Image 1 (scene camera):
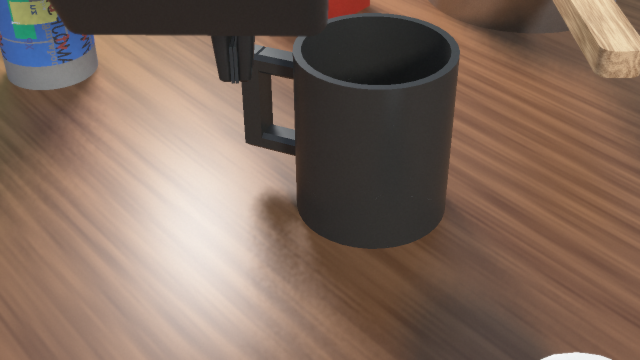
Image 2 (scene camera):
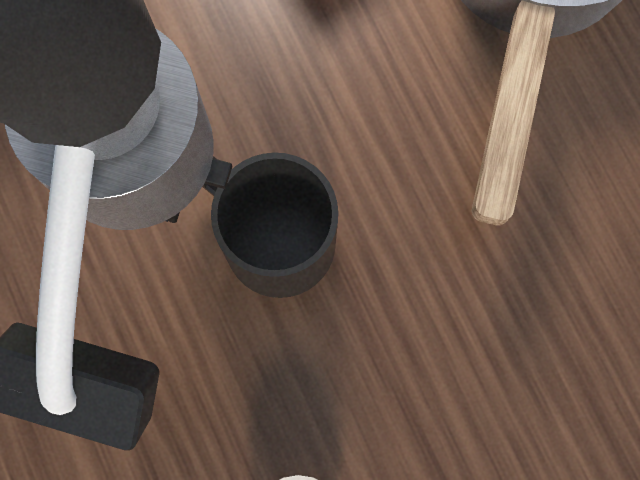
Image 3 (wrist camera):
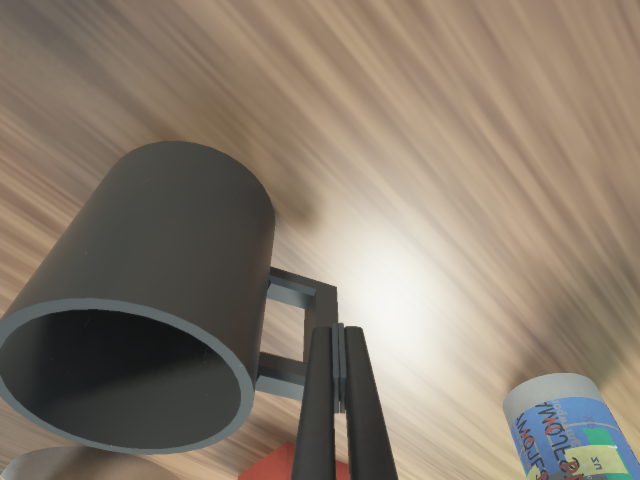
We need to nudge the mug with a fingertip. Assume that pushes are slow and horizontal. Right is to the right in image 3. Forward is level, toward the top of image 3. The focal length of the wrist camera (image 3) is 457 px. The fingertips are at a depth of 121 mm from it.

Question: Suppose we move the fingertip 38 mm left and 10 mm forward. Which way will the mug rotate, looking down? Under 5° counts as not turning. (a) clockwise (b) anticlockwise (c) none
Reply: b
